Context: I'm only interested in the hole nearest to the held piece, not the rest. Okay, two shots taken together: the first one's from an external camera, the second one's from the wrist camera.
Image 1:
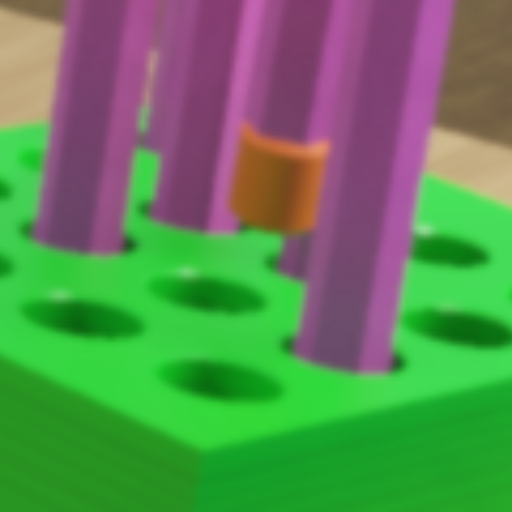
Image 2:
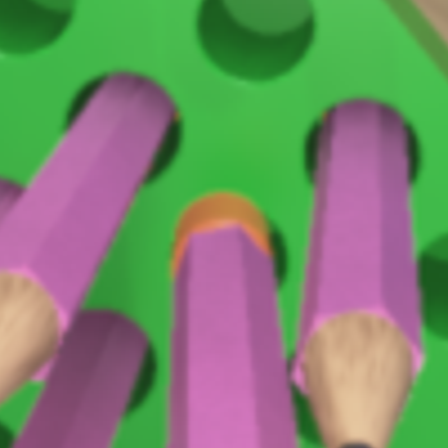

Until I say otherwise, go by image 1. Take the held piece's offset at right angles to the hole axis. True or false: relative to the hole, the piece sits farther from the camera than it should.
True
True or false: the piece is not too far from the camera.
False
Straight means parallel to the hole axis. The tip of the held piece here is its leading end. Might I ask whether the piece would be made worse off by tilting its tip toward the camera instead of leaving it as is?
No
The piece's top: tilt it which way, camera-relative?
Away from the camera.
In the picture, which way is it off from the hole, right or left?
right
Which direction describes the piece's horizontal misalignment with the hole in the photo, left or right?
Right
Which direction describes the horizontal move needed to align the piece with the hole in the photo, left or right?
Left
